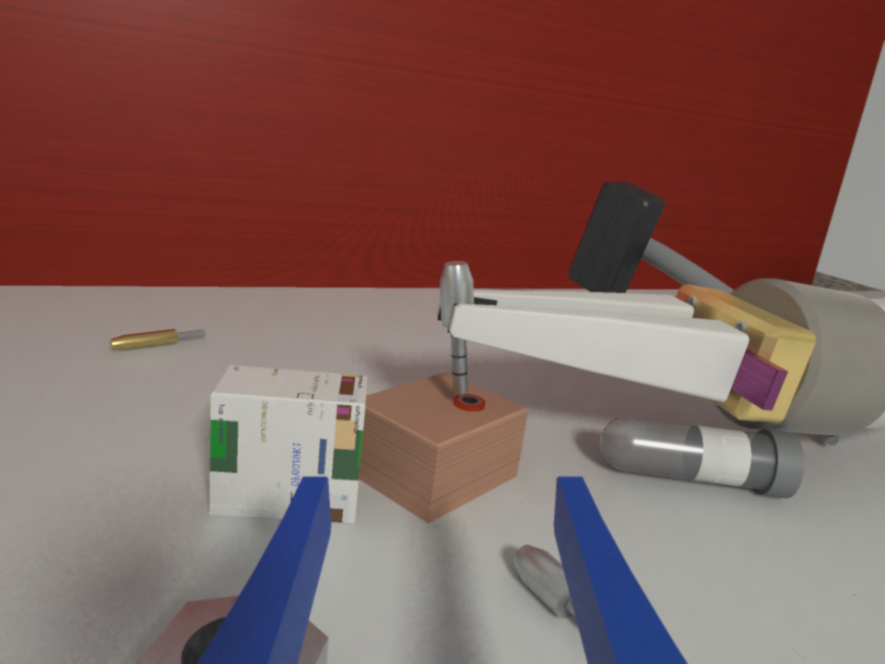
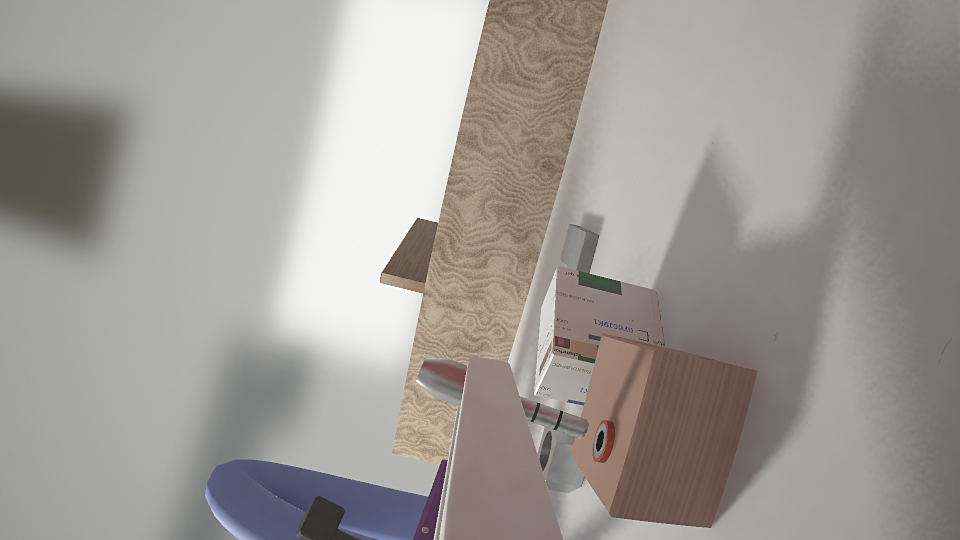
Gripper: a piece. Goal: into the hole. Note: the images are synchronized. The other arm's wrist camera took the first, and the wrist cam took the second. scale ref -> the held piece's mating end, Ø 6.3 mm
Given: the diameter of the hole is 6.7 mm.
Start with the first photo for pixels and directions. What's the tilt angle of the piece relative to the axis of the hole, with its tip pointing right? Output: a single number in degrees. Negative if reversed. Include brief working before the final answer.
Tip at [460, 393]
50 mm back along its center line: [456, 274]
If it were straight, that would be at [476, 275]
The difference has a component of 20.2 px left
At about 2.58 px/mm, that's 20.2 / 2.58 = 7.8 mm
Its tail end leans asin(7.8 / 50) = 9° that way, so its tip points right
Answer: 9
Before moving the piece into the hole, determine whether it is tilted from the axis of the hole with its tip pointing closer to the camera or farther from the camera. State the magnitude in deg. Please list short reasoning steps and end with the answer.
If it were straight, the piece would be seen about 67° from end-on
It's seen about 66° from end-on
Its tail end leans 67 - 66 = 1° closer to the camera, so its tip points farther from the camera
Answer: Farther, 1°
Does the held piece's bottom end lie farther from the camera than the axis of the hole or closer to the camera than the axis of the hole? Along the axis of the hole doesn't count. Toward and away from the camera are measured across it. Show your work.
The first photo: tip at [460, 393], hole at [469, 400]
The second photo: tip at [586, 429], hole at [600, 440]
Let g be the gap along the axis, d the offset away from the first photo's camera, and s the offset to the right in the first photo
s ≈ -4.2 mm
In the first photo it looks 2.2 mm out along the axis: 0.92 g + 0.4 d = 2.2
In the second photo it looks 5.0 mm out along the axis: 0.95 g - 0.28 d - 0.13 s = 5.0
Solving: g = 3.8 mm, d = -3.1 mm
Answer: Closer
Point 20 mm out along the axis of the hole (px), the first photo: [476, 355]
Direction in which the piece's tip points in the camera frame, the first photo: [0.04, 0.95, 0.32]
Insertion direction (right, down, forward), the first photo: [-0.12, 0.94, 0.31]
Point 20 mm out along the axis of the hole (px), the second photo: [537, 428]
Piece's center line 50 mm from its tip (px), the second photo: [435, 375]
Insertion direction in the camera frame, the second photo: [0.97, 0.23, 0.02]
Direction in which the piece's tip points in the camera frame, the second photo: [0.94, 0.34, -0.10]
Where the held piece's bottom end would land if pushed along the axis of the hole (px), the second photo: [597, 432]
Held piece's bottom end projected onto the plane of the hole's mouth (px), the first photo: [459, 401]
